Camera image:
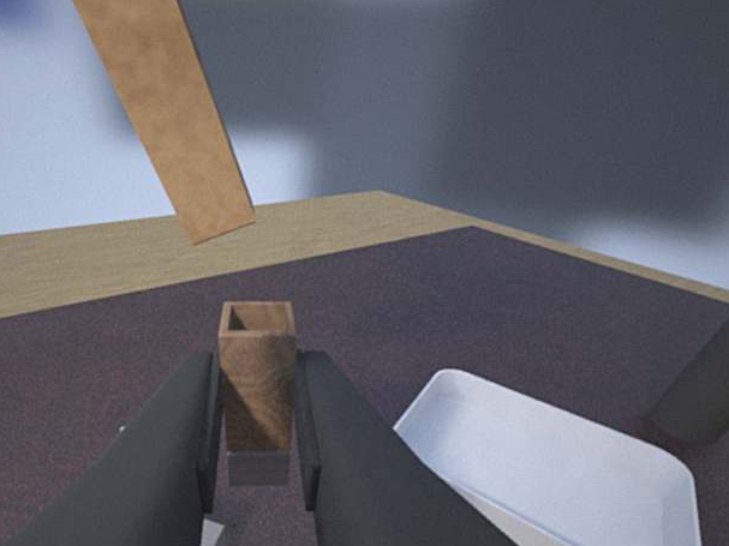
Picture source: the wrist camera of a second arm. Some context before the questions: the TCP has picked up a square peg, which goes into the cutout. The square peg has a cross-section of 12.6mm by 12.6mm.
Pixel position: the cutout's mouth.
x=257, y=316
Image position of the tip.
x=224, y=224
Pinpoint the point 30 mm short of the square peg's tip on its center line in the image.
x=144, y=30
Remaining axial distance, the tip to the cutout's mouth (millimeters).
20.8 mm
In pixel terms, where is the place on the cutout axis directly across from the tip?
x=257, y=222
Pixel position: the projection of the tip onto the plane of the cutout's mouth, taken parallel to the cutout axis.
x=229, y=319
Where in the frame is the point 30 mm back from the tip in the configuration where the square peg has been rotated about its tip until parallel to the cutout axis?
x=213, y=19
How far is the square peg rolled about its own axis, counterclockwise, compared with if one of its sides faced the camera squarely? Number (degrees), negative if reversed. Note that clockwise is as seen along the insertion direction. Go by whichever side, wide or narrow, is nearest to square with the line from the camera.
-7.4
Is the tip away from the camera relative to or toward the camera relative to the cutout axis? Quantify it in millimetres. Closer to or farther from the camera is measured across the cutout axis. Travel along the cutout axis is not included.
Toward, 0.9 mm
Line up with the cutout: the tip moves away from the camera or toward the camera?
Away
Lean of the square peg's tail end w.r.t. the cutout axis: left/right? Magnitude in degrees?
Left, 19.9°
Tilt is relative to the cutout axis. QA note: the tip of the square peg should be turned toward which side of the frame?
Left
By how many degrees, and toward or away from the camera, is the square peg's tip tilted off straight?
3.7 degrees, away from the camera.
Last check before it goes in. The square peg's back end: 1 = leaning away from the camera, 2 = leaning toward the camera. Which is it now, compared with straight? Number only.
2
